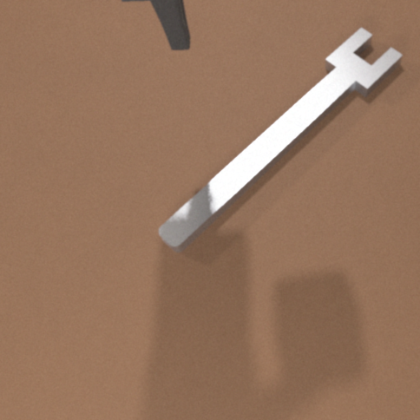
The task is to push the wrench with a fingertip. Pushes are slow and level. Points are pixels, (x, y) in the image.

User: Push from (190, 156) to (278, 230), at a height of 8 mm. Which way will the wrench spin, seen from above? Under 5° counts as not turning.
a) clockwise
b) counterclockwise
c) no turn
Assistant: b
